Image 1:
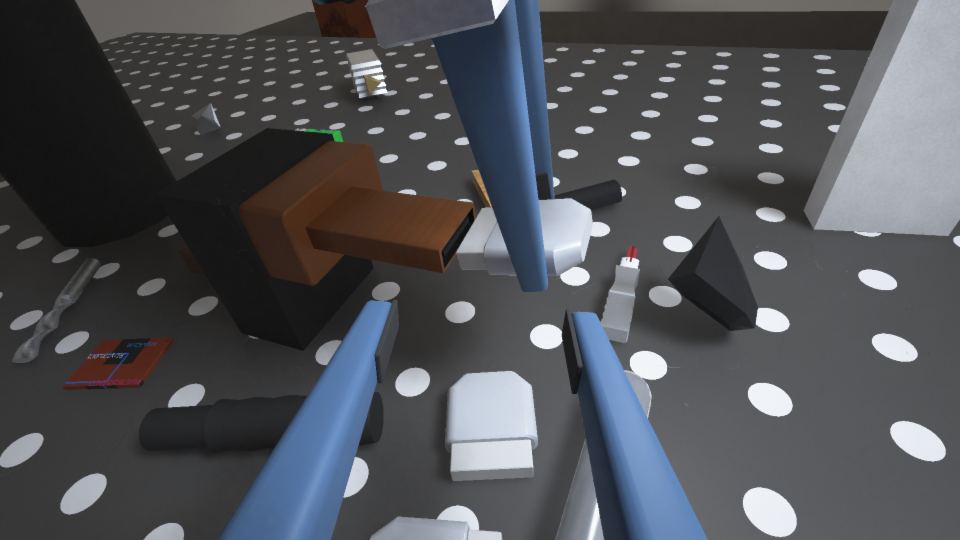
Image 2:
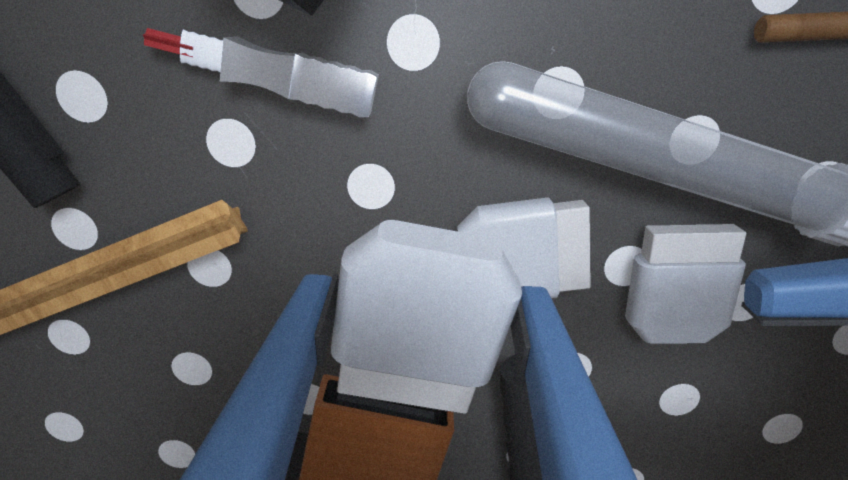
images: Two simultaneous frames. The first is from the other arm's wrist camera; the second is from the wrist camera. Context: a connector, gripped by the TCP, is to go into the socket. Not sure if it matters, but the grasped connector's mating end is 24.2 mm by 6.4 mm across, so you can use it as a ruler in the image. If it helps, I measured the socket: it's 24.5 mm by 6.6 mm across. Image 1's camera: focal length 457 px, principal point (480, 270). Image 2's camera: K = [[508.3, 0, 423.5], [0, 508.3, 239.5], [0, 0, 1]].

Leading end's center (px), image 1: (472, 237)
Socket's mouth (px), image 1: (459, 236)
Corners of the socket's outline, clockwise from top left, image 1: (472, 206), (474, 223), (444, 268), (441, 251)
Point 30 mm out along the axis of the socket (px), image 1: (553, 251)
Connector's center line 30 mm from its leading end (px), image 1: (570, 234)
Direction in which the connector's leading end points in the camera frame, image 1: [-0.92, -0.01, 0.40]
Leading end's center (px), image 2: (403, 390)
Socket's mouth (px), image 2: (387, 402)
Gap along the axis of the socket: 0.0055 m
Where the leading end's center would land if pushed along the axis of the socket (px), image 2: (397, 412)
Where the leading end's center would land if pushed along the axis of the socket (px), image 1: (455, 234)
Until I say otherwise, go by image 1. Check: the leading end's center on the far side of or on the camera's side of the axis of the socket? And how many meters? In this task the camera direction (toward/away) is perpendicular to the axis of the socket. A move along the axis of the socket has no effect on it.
Camera's side, 0.0031 m
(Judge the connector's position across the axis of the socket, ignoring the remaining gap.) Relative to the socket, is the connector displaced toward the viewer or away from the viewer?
Toward the viewer
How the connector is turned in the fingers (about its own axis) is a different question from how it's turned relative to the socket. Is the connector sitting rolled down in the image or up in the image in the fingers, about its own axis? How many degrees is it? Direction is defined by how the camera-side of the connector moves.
Up, 1 degree
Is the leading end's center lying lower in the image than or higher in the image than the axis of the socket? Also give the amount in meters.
Higher, 0.0003 m
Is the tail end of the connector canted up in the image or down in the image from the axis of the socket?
Up
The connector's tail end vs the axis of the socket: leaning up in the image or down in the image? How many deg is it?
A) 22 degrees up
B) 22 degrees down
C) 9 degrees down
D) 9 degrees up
D
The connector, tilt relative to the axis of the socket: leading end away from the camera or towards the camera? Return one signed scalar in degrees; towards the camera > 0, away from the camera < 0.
-4
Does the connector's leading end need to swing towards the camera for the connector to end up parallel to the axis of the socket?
Yes
